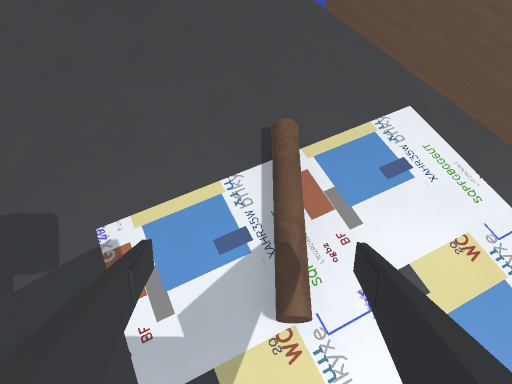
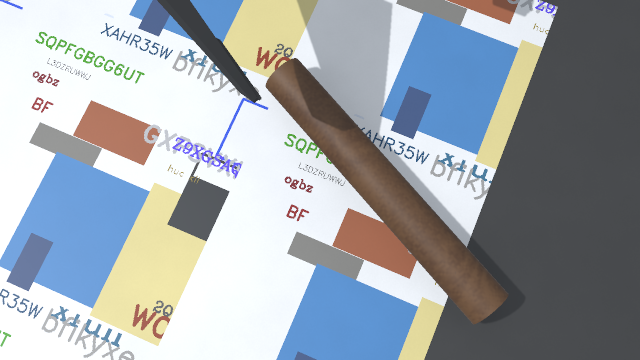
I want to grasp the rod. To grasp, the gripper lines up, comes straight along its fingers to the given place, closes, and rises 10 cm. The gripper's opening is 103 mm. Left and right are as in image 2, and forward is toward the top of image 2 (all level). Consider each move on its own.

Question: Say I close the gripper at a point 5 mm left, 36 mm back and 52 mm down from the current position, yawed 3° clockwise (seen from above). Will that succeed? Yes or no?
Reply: Yes

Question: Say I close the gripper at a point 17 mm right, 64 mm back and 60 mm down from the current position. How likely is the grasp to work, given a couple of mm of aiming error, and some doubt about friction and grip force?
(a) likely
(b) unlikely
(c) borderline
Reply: a

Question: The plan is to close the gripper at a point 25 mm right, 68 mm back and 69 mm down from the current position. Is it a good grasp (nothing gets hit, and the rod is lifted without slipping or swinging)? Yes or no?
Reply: No

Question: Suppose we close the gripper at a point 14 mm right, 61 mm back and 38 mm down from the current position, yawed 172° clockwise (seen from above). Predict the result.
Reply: The fingers miss it, and close on air.

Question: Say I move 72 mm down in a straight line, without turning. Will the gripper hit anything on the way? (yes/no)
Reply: yes

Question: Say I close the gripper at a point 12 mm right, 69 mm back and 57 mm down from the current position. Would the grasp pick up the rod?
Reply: Yes.

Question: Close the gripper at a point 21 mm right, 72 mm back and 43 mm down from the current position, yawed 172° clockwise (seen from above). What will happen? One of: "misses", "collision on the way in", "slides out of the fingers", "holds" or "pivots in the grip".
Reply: slides out of the fingers

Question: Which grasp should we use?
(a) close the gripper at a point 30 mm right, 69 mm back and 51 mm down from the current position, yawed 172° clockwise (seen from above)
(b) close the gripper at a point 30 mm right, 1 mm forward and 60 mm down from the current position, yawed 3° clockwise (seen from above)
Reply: (a)

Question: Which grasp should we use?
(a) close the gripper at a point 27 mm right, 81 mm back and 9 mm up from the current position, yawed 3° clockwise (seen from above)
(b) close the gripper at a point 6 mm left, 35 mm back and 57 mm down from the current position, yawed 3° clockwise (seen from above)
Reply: (b)

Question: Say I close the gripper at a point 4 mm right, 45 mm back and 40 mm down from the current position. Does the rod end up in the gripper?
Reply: No

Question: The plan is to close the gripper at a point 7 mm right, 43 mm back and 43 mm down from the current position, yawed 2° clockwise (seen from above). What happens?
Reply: It slips out as the fingers close.
